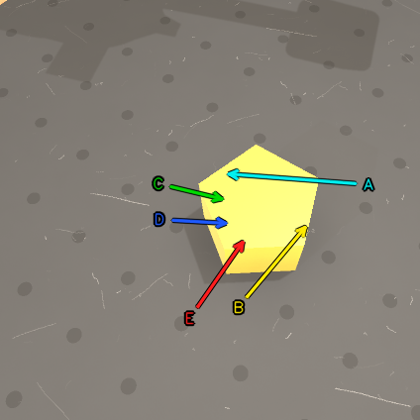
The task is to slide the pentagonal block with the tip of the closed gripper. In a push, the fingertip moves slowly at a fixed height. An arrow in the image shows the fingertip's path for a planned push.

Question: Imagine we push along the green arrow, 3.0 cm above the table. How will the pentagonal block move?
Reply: It slides along with almost no turn.
